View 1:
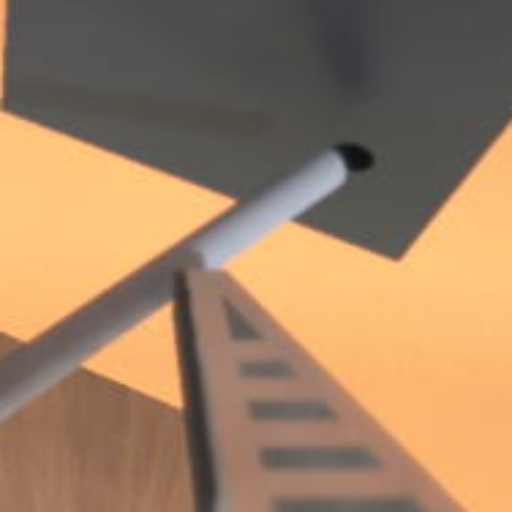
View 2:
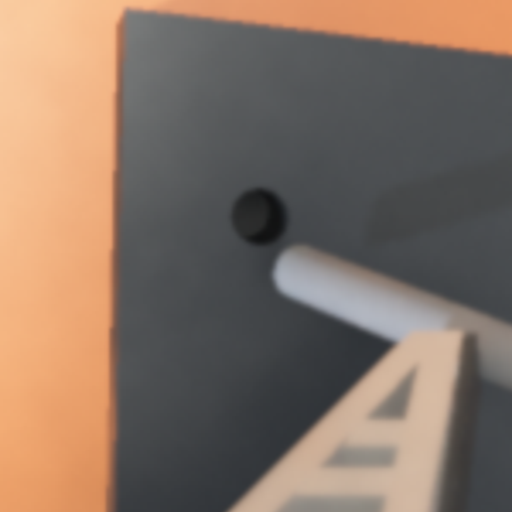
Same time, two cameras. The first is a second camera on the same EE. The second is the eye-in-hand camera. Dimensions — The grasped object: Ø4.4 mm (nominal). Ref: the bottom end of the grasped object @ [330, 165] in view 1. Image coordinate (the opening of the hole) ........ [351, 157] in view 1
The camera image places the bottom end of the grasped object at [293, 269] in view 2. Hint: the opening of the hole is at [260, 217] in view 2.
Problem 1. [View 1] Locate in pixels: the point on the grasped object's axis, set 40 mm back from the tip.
[32, 368]
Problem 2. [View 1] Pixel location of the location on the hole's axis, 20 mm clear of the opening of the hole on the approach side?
[298, 315]
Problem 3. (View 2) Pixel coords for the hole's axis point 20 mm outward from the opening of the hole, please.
[296, 229]
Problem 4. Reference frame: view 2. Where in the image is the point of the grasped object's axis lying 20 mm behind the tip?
[455, 334]
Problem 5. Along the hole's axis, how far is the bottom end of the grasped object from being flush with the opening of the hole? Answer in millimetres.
4.8 mm
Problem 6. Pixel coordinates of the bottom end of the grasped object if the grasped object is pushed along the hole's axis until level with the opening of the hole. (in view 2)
[285, 265]
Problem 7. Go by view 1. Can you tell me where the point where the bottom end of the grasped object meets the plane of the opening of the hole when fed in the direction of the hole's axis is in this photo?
[343, 128]
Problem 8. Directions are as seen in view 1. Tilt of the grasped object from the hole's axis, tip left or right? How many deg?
Right, 27°
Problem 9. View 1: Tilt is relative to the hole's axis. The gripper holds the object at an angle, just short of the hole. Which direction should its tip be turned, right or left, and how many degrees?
Left, 27 degrees
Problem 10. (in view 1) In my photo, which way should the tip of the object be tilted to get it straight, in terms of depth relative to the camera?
Toward the camera
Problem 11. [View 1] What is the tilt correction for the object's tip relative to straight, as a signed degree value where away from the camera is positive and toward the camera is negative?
-13°
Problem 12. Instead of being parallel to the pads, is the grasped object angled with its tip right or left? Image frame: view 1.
Right
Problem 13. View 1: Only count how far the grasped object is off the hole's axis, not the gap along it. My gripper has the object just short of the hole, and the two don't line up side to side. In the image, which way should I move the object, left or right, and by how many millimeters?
Right, 1.8 mm
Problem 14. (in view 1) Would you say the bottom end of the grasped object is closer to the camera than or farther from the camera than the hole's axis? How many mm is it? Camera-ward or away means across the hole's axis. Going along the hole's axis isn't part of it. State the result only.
Closer, 4.2 mm
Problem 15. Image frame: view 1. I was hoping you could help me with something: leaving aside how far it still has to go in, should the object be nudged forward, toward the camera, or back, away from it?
back
